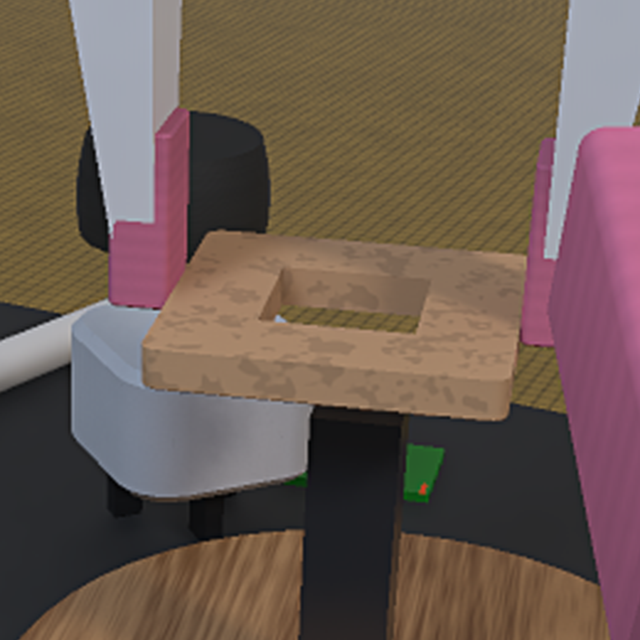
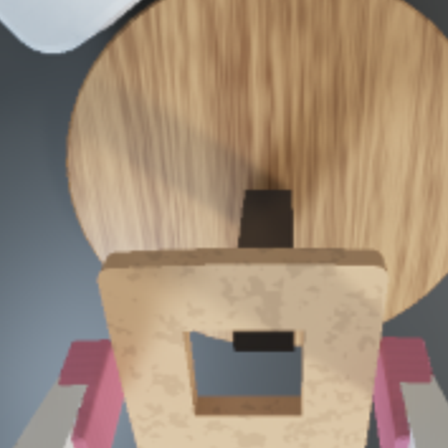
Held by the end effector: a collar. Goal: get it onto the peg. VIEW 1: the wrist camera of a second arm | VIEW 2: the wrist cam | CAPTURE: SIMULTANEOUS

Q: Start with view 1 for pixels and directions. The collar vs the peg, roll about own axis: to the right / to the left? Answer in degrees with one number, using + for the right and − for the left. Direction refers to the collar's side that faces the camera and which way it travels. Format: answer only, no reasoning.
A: 0

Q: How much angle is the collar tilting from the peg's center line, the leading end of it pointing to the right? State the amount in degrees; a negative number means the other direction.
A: 0

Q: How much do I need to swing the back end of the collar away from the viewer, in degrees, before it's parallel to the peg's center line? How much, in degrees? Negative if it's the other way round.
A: 0

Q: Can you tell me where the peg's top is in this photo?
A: (361, 403)

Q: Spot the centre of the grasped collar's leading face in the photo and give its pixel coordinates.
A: (345, 337)

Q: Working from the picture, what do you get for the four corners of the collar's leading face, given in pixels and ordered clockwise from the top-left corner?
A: (208, 265), (529, 292), (506, 423), (137, 388)

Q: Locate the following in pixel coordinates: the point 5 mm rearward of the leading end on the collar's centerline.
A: (346, 307)

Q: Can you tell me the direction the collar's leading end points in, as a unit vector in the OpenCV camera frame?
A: [-0.02, 0.89, 0.45]

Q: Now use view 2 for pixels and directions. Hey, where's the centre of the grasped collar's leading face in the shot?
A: (247, 356)

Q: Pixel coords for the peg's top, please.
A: (263, 327)

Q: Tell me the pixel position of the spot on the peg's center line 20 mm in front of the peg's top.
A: (261, 387)

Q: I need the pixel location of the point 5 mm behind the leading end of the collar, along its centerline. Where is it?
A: (246, 371)

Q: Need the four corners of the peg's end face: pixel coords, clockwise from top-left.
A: (230, 302), (295, 302), (294, 351), (233, 352)

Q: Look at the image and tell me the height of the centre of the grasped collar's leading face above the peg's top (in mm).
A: 11 mm

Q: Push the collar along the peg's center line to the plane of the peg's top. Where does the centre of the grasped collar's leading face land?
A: (249, 326)

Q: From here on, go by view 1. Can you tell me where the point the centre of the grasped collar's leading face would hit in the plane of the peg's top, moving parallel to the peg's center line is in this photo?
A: (341, 400)
